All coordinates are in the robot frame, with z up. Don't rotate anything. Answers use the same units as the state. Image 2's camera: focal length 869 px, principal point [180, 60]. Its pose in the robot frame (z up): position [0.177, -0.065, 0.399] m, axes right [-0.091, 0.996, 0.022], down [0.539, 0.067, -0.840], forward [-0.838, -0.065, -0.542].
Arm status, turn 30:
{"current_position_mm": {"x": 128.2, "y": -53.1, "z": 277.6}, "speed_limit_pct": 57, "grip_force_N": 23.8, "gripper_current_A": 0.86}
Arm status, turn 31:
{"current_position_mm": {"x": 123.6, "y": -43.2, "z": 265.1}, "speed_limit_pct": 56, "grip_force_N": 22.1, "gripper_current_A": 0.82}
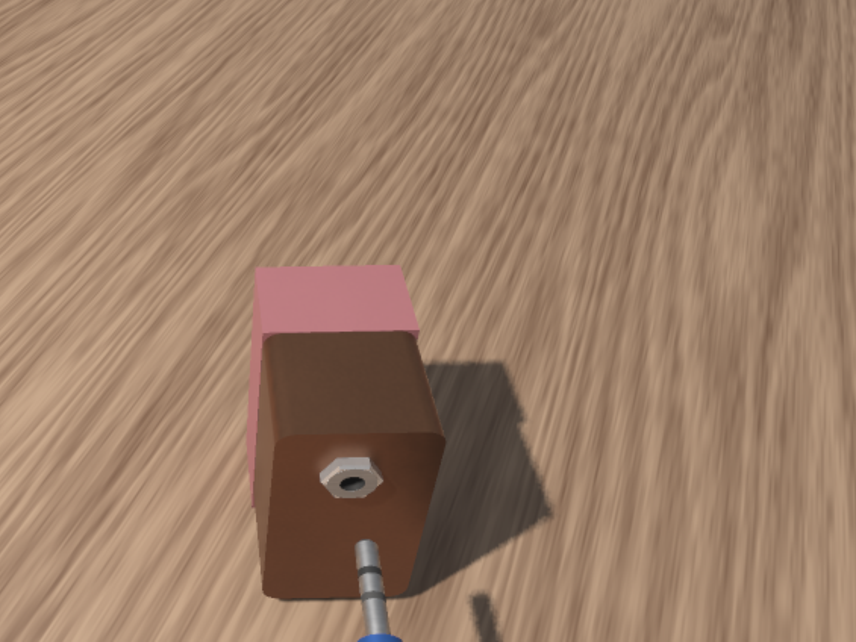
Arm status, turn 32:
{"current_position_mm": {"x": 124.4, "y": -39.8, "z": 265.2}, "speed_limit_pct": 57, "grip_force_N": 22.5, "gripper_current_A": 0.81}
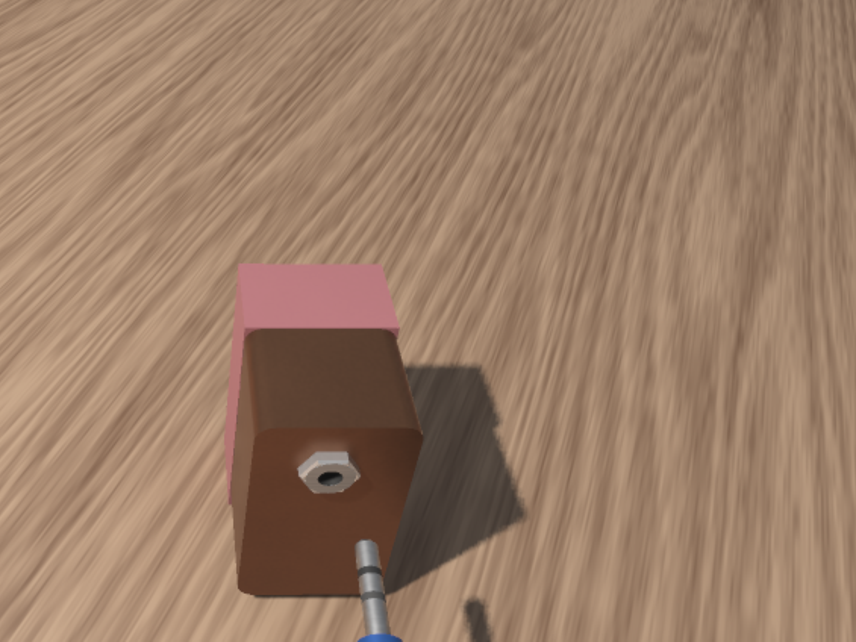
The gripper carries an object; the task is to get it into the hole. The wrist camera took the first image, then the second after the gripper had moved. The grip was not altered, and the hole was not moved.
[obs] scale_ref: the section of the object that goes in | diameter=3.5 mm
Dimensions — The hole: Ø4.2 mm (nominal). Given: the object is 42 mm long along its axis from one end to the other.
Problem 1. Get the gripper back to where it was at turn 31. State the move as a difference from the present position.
{"x": -0.8, "y": -3.4, "z": -0.1}
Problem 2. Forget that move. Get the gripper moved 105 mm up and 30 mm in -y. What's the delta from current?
{"x": 0.0, "y": -30.0, "z": 105.0}
